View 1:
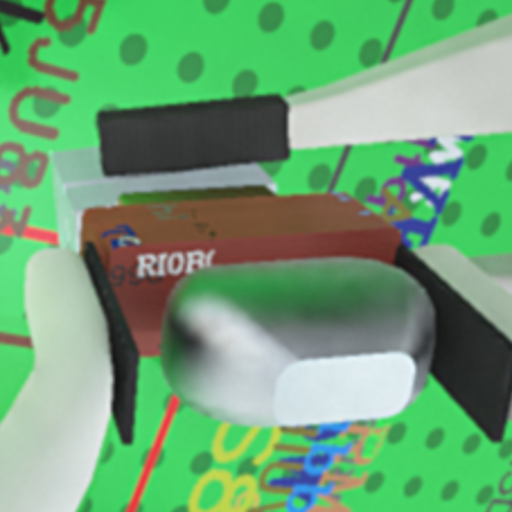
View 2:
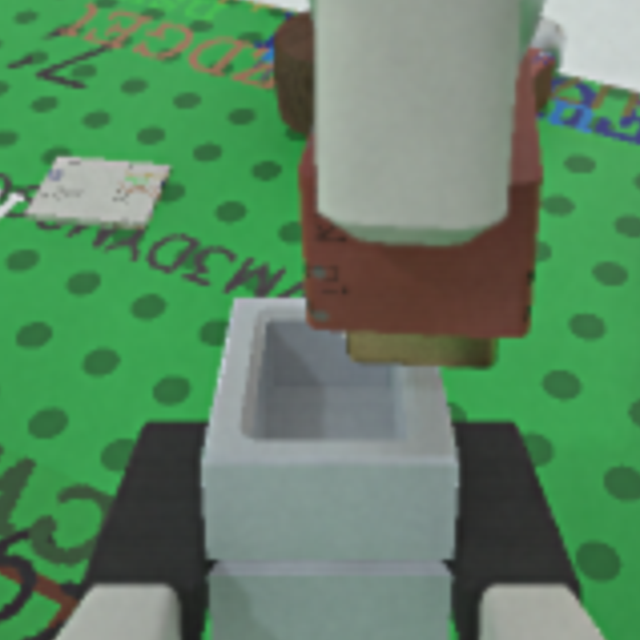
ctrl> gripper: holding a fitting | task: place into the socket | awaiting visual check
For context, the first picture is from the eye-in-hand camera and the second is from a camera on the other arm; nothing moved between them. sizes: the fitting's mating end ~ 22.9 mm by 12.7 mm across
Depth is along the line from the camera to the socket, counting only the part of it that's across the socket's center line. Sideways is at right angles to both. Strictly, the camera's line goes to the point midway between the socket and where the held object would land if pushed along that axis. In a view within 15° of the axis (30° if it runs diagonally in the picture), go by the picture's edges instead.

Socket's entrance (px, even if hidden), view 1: (178, 259)
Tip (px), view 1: (187, 226)
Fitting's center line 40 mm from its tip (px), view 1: (326, 370)
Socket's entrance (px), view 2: (330, 365)
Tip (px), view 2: (426, 295)
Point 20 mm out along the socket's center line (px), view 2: (330, 166)
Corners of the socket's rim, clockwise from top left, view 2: (266, 311), (393, 311), (409, 434), (250, 434)
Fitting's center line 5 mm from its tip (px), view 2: (427, 249)
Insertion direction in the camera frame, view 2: [0.00, 0.91, 0.41]
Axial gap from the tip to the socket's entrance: 0.0075 m
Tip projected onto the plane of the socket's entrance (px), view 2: (423, 365)
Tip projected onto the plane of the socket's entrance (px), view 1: (175, 207)
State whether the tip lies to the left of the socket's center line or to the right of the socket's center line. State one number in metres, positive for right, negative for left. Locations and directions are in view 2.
0.0090
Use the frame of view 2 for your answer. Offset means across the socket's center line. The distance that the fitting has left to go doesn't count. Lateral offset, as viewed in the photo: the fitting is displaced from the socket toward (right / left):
Right
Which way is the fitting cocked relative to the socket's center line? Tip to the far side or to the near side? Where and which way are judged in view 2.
Far side
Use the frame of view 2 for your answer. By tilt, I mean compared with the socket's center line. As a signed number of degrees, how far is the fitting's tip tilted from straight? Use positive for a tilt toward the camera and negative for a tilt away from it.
-8°
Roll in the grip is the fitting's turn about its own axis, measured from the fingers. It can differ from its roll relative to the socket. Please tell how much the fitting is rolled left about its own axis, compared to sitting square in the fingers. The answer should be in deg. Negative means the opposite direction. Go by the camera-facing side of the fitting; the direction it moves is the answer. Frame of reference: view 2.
0
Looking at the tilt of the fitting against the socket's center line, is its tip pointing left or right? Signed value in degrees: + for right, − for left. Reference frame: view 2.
2
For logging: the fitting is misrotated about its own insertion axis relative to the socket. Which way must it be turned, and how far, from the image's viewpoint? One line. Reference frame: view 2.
counterclockwise 7 degrees
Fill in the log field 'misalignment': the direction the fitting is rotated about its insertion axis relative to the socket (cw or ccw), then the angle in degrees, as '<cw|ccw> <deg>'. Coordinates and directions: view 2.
cw 7
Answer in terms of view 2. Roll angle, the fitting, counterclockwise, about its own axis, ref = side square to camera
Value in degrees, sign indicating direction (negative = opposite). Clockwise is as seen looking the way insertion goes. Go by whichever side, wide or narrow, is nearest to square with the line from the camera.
-2
